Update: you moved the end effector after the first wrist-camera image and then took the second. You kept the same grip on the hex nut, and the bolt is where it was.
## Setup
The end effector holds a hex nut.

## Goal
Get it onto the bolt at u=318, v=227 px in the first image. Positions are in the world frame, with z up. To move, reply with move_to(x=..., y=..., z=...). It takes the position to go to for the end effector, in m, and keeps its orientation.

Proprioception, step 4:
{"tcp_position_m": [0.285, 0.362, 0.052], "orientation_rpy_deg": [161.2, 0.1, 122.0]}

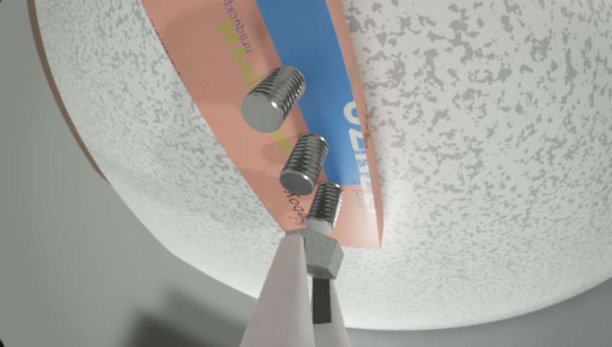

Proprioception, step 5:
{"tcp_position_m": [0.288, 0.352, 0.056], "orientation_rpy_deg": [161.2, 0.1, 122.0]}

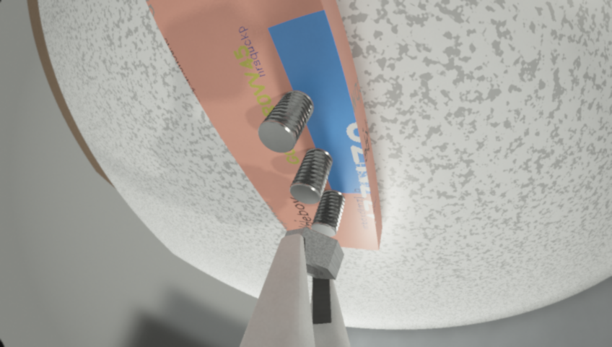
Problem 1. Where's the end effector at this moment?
[0.288, 0.352, 0.056]
